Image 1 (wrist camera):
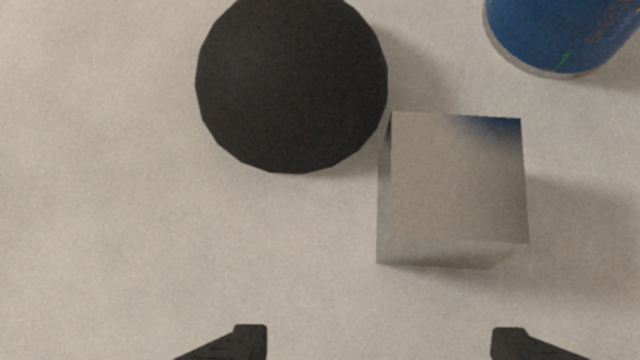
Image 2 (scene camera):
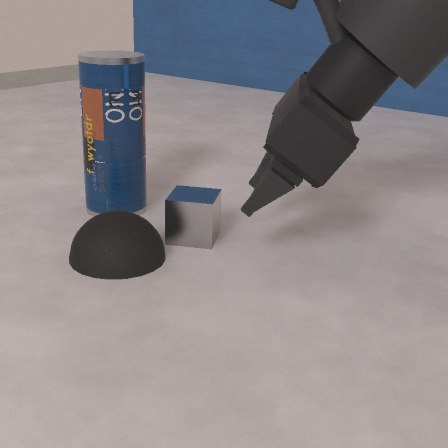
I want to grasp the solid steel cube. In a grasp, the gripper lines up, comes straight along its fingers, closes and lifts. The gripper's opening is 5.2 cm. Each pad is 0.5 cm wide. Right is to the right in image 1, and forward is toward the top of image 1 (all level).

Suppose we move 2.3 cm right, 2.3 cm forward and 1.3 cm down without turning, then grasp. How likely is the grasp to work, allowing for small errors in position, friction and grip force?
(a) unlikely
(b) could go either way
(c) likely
a

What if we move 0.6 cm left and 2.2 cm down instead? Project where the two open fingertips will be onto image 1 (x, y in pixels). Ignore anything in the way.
(250, 344) and (442, 346)

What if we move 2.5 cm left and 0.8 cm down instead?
(168, 341) and (378, 343)

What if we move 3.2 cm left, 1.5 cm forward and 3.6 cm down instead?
(172, 294) and (344, 296)

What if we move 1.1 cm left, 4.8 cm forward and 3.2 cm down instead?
(245, 187) and (409, 190)
